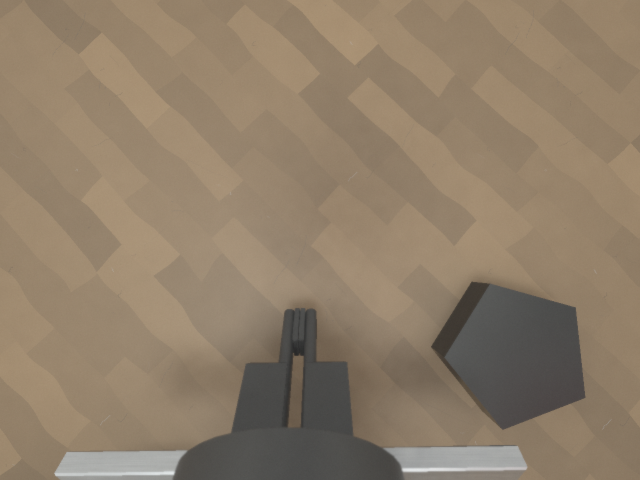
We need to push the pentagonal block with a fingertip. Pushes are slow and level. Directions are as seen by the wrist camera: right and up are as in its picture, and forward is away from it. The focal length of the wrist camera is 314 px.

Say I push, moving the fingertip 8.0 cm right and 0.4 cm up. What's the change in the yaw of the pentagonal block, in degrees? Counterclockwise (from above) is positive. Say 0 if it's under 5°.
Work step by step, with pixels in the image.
The push goes from [300, 315] to [486, 306].
In the image, it goes mostly right.
The center of mass is at [507, 349].
The push's line passes above the center of mass.
Pushing right, above the center of mass, turns it clockwise.
Answer: -15
